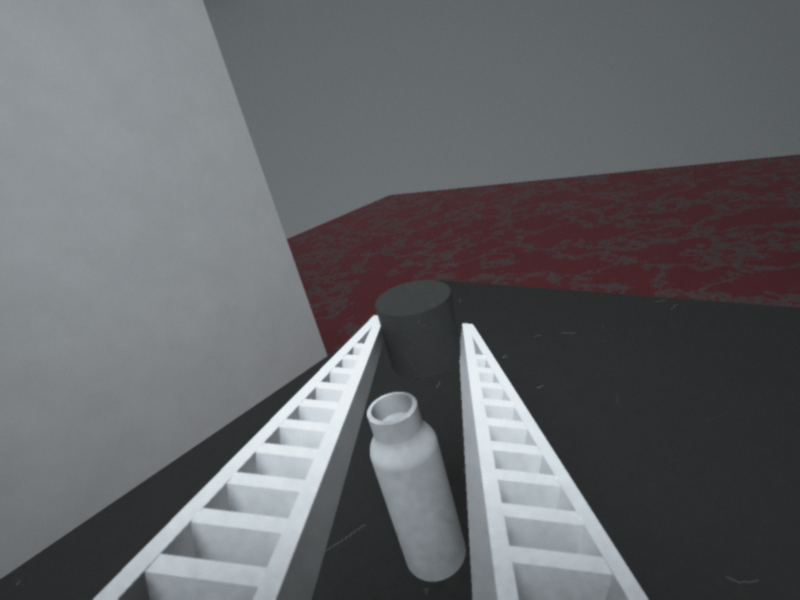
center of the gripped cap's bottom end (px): (426,357)
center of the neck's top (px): (391,406)
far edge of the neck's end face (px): (388,392)
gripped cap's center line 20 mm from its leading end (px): (414,307)
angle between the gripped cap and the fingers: 83 deg
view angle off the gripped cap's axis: 57 deg
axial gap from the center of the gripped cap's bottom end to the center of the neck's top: 0.0206 m
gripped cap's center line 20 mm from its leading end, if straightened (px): (413,306)
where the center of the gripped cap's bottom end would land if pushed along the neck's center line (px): (438,405)
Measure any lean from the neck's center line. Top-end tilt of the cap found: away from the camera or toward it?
The top end is tilted 3° toward the camera.
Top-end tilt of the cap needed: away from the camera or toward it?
The top end needs tilting 3° away from the camera.
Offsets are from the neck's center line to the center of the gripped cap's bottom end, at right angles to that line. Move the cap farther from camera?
Yes
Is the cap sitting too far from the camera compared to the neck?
No
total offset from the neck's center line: 0.0183 m
